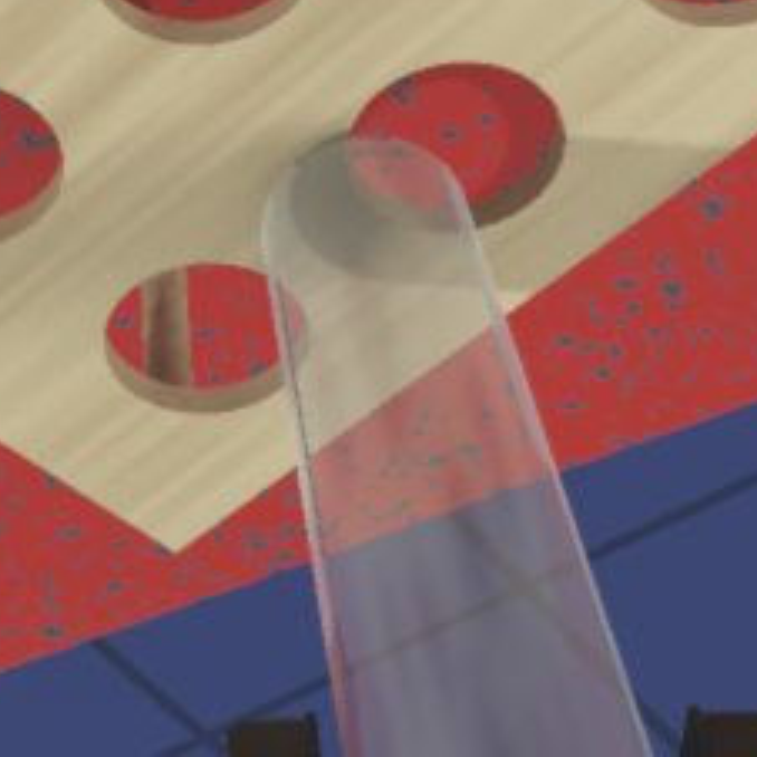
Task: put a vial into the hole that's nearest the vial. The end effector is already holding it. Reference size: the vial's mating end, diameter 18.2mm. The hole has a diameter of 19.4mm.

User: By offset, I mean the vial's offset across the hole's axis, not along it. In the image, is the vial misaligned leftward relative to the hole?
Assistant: Yes
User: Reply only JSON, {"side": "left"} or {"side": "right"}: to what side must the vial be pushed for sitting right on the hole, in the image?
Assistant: {"side": "right"}
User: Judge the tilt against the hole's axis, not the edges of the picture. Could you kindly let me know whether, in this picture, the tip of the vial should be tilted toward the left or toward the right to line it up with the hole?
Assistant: The tip should be tilted toward the right.
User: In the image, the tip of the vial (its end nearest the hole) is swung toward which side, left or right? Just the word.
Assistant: left
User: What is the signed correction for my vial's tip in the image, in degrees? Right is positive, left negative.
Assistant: 2°
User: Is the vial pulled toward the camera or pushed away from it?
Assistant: pushed
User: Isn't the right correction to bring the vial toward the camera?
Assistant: Yes
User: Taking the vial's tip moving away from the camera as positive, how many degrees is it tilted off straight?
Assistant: 10°
